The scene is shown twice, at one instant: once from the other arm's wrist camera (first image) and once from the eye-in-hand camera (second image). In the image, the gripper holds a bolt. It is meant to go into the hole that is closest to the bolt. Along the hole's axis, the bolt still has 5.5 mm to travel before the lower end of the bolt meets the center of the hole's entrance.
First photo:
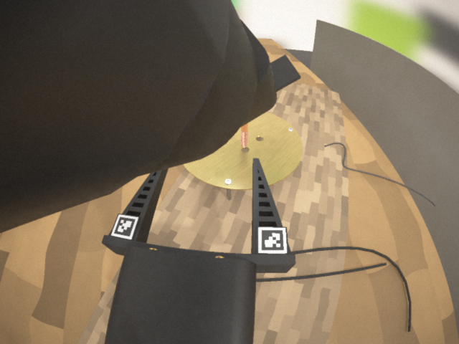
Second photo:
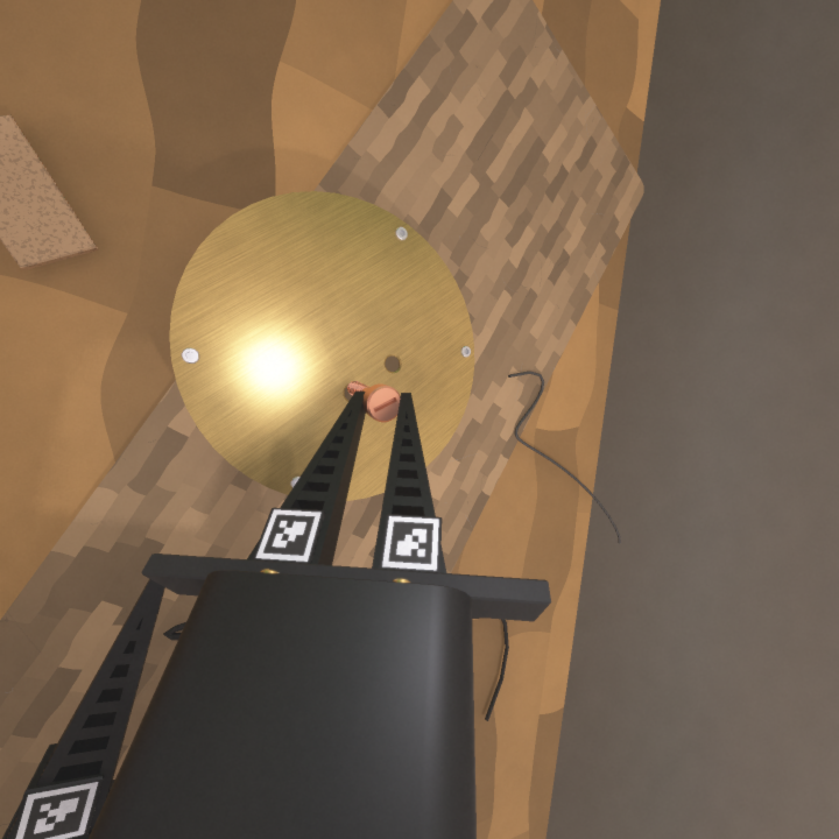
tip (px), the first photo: (244, 144)
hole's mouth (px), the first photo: (245, 149)
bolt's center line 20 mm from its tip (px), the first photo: (244, 133)
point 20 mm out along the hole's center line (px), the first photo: (245, 136)
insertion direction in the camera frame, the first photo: [0.03, 0.67, 0.74]
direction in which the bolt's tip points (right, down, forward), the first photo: [0.04, 0.55, 0.83]
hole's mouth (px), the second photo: (352, 393)
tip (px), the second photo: (354, 388)
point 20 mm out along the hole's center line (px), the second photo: (364, 393)
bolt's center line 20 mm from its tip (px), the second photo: (365, 393)
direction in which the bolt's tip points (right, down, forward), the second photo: [-0.42, -0.21, 0.88]
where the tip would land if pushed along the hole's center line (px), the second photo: (351, 388)
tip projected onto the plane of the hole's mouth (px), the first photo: (243, 148)
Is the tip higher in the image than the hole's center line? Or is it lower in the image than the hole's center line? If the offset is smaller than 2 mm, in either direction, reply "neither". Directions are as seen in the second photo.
higher
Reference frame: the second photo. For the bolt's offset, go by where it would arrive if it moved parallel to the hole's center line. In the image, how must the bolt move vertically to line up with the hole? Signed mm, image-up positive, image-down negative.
-3 mm
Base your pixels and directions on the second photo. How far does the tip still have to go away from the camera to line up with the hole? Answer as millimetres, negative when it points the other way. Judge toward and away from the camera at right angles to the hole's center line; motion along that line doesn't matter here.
1
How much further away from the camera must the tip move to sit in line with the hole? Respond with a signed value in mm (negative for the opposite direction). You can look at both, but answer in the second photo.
1
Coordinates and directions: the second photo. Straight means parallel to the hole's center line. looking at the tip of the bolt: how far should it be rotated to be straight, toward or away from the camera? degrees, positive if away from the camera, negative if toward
-2°
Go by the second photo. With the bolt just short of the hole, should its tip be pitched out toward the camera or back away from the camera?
Out toward the camera
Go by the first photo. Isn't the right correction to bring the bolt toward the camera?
Yes
